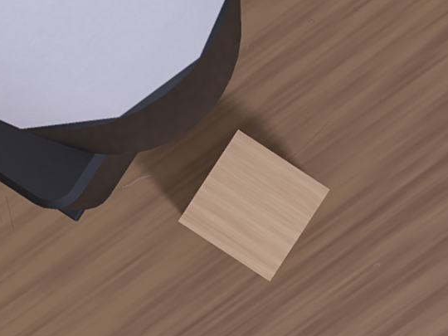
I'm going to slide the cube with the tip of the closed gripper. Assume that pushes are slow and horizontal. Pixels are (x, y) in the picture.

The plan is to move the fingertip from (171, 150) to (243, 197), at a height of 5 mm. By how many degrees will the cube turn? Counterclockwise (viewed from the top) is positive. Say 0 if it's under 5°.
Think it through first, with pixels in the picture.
In the picture, it goes mostly right.
The center of mass is at (253, 205).
The push's line passes through the center of mass.
Pushing right, through the center of mass, slides it with almost no turn.
Answer: 0
